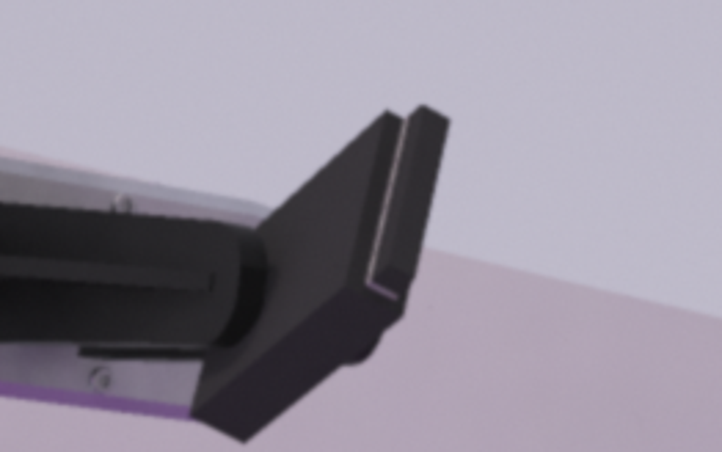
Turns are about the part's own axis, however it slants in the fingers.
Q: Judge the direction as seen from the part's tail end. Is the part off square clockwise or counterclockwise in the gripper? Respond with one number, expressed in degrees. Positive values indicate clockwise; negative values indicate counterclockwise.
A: -20.4
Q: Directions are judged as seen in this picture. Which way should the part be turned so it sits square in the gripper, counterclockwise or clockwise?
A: counterclockwise
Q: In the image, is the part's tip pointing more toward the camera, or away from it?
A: toward
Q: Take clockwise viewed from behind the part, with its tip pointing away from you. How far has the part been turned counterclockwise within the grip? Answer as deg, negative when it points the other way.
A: 20.4
